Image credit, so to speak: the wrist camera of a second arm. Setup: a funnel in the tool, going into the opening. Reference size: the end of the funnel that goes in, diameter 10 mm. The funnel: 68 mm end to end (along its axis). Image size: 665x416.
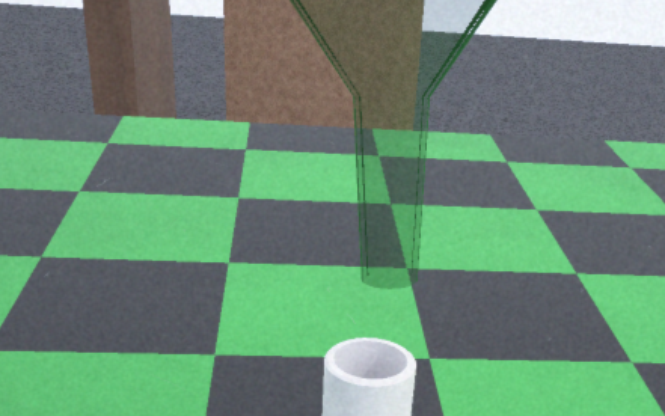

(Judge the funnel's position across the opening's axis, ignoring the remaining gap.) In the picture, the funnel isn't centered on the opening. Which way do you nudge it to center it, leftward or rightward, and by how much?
Leftward, 1.8 mm

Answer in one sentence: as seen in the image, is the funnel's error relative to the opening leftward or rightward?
Its error is rightward.

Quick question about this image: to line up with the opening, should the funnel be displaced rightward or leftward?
It should be displaced leftward.

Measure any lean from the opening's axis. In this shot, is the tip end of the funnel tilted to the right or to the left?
It's tilted to the right.

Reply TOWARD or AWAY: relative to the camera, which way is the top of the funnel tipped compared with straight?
AWAY

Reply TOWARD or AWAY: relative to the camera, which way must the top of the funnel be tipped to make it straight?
TOWARD

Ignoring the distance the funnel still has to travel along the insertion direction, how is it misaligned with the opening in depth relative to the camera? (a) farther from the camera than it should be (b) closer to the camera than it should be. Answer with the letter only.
a

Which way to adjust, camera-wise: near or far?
Near.
